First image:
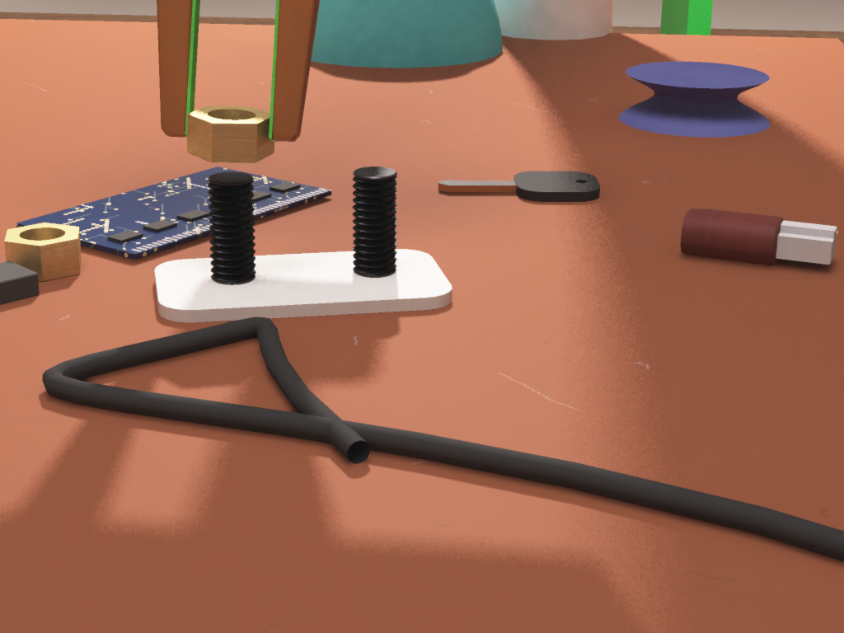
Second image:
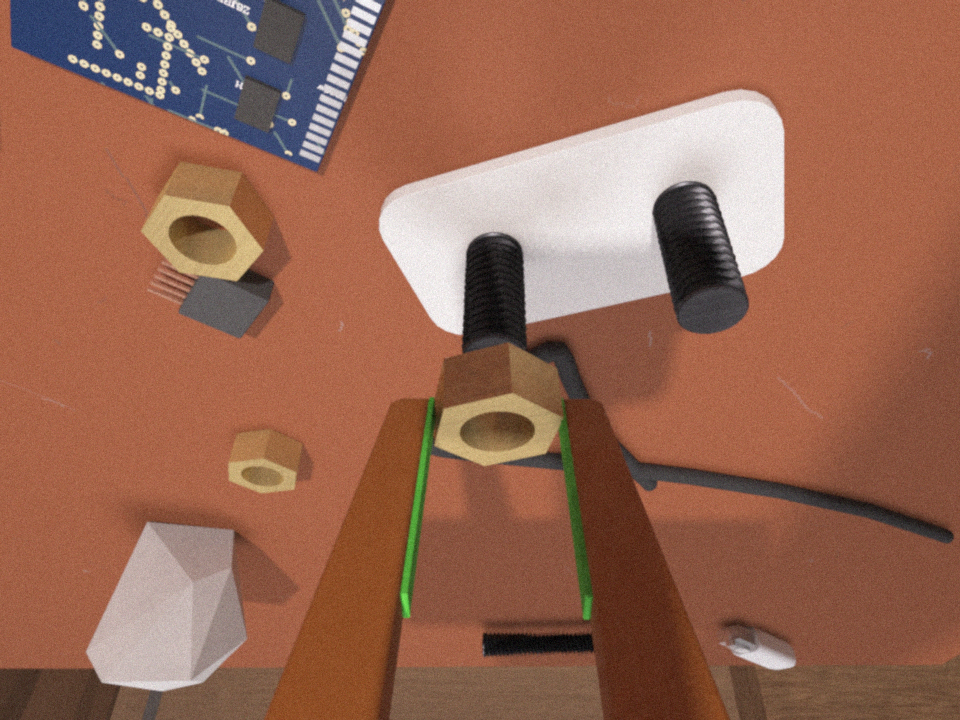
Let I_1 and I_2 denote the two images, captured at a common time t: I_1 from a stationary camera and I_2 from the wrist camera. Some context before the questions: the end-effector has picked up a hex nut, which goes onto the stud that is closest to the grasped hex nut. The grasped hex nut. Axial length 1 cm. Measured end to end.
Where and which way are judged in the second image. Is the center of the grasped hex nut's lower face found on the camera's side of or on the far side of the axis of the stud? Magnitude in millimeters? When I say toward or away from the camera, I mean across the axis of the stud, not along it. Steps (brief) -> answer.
The second image: leading end at (494, 381), stud at (494, 357)
The first image: leading end at (230, 153), stud at (230, 177)
Let g be the gap along the axis, d the offset away from the second image's camera, and s the offset to the right in the second image
s ≈ 0.0 mm
In the second image it looks 4.1 mm out along the axis: 0.78 g + 0.62 d = 4.1
In the first image it looks 6.0 mm out along the axis: 0.97 g - 0.24 d - 0.06 s = 6.0
Solving: g = 6.0 mm, d = -0.9 mm
Answer: 0.9 mm to the camera's side

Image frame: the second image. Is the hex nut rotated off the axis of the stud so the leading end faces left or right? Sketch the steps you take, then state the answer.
Leading end at (494, 381)
10 mm back along its center line: (497, 431)
If it were straight, that would be at (494, 431)
The difference has a component of 2.9 px right
At about 6.14 px/mm, that's 2.9 / 6.14 = 0.5 mm
Its back end leans asin(0.5 / 10) = 3° that way, so its leading end points left
Answer: left
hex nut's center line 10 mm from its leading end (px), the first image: (231, 115)
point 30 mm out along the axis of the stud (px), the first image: (227, 60)
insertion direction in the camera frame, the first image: [-0.01, 0.94, 0.34]
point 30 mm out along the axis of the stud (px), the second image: (494, 513)
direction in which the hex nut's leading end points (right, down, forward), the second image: [-0.03, -0.79, 0.62]
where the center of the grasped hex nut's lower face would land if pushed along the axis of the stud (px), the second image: (494, 355)
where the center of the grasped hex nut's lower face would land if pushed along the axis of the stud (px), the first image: (231, 176)
